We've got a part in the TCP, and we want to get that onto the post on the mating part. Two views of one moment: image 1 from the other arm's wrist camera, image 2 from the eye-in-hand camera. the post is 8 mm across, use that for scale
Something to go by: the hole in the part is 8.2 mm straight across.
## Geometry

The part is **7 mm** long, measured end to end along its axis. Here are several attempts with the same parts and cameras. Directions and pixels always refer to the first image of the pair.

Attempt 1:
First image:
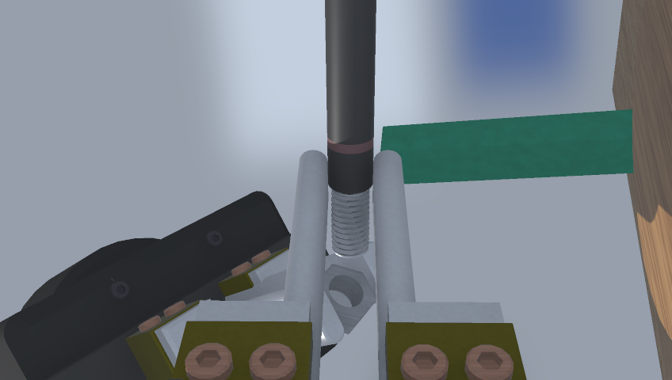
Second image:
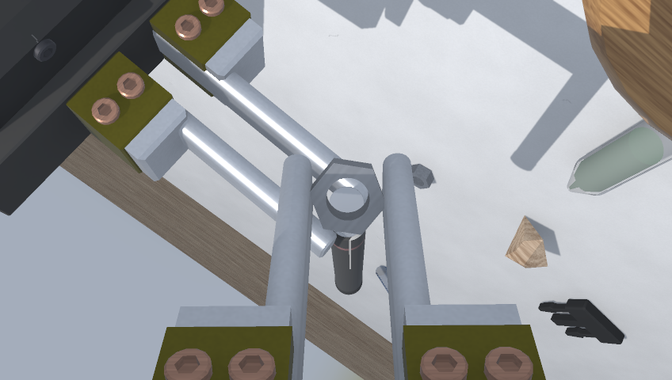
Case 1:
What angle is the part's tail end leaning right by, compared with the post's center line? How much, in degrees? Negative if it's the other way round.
-21
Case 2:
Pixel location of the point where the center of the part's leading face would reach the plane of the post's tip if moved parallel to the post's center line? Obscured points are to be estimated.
(346, 245)

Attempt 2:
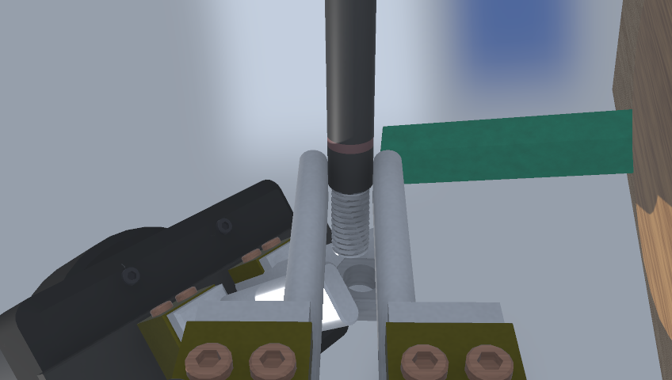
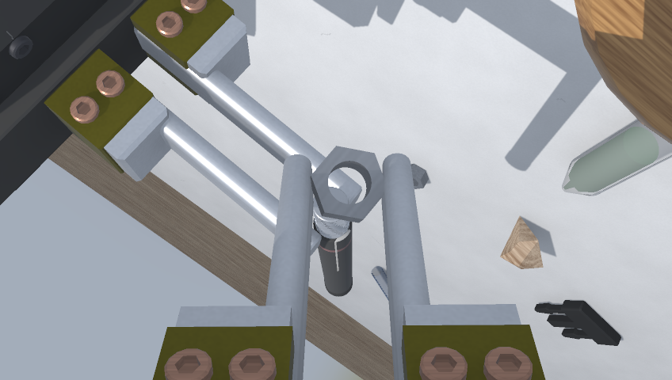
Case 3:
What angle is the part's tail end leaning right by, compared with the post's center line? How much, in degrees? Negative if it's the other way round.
-3
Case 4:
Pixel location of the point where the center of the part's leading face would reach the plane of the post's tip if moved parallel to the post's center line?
(361, 243)
